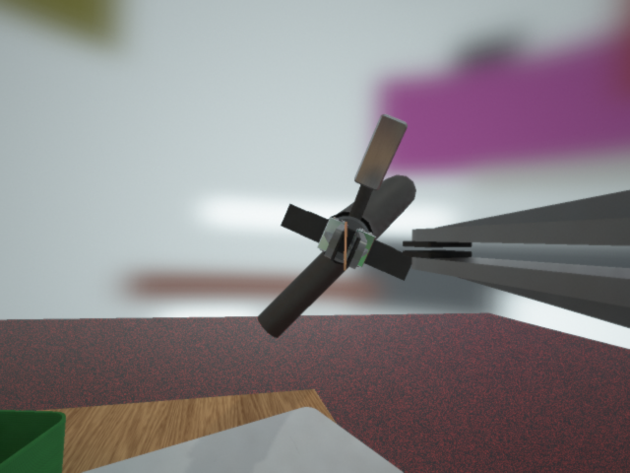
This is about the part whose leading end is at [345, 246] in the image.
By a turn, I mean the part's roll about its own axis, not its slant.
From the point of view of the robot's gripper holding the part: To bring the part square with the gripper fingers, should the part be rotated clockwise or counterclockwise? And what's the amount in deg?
23° counterclockwise
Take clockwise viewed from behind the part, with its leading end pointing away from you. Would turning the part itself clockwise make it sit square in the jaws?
No
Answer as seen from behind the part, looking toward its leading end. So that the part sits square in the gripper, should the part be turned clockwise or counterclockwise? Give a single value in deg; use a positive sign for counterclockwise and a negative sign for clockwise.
23
